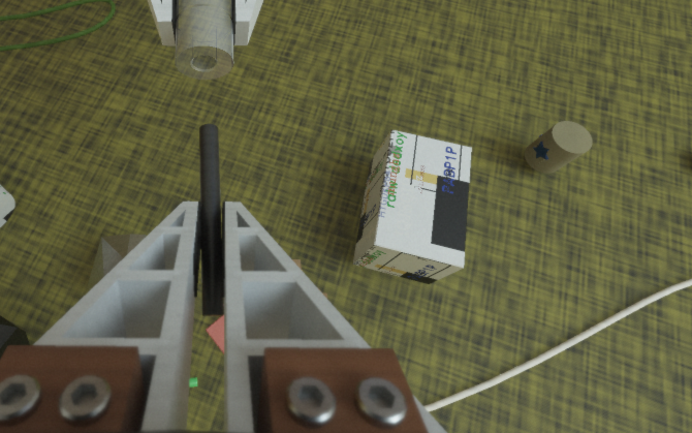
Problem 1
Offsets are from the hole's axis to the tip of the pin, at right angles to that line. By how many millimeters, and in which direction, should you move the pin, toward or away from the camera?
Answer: 0.8 mm away from the camera
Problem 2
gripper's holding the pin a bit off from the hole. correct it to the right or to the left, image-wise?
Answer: to the left
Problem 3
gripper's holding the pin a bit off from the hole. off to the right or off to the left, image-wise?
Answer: to the right
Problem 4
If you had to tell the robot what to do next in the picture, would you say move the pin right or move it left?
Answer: I'd say move it left.
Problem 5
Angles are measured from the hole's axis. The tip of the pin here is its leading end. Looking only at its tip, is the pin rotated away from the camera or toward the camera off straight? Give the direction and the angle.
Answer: Away from the camera, 3°
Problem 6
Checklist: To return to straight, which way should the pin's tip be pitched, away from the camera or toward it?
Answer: The tip should be pitched 3° toward the camera.
